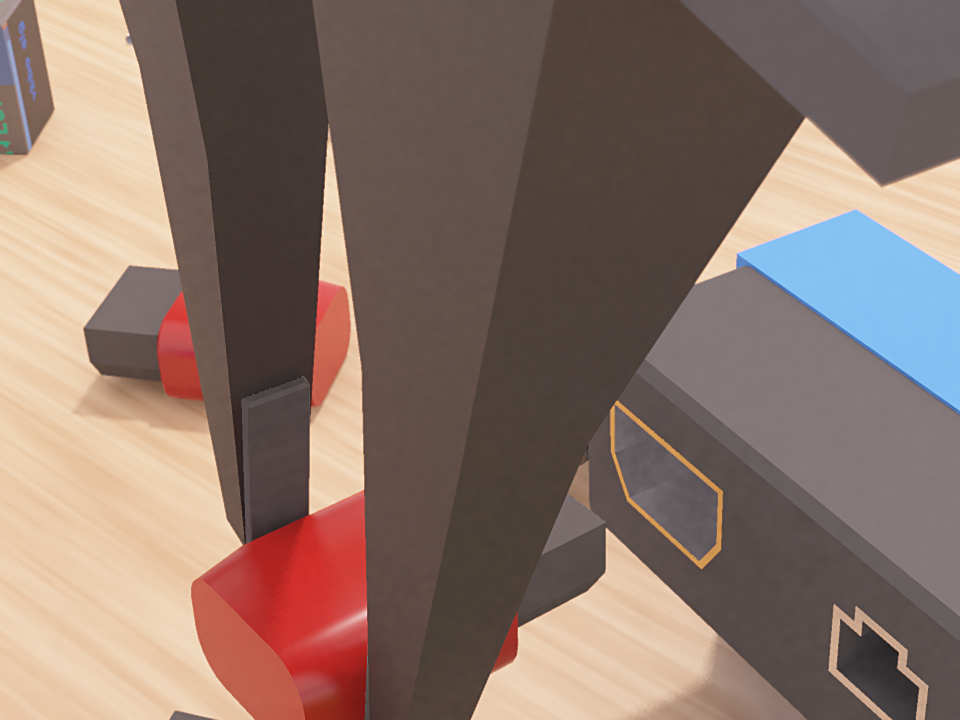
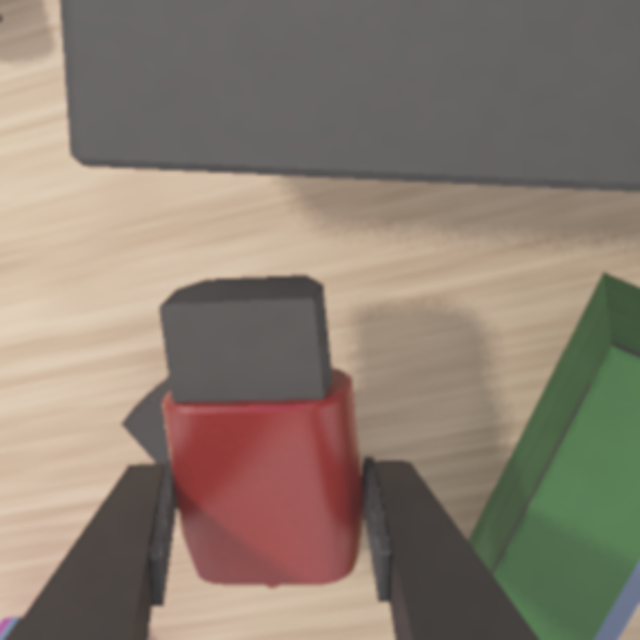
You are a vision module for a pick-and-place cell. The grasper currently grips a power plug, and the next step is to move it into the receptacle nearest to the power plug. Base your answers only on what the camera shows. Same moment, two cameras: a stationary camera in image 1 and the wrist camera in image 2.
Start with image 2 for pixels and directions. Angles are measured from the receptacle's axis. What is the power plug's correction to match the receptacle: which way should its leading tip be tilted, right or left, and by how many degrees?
Right, 5.6 degrees
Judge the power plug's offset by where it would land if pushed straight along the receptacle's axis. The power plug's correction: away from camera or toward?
Away from the camera.
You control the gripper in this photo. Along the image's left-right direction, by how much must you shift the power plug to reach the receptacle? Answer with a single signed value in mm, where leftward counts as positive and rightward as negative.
+1 mm
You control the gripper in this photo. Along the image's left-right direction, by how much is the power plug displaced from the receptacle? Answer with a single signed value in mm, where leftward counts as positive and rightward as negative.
-1 mm
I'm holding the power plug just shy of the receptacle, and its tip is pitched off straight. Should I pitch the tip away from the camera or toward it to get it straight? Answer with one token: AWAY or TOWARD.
TOWARD
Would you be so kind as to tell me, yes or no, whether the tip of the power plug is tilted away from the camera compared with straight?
Yes
